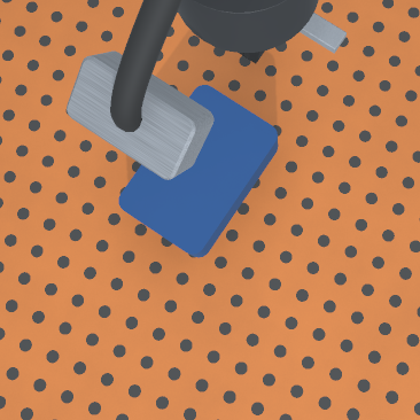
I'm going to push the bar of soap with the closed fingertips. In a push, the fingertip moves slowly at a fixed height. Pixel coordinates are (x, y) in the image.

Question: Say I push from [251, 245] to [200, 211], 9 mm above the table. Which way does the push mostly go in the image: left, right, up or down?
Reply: left

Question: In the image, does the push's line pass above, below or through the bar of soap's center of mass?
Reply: Below it

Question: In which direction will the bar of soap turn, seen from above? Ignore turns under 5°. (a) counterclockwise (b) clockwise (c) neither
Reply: b
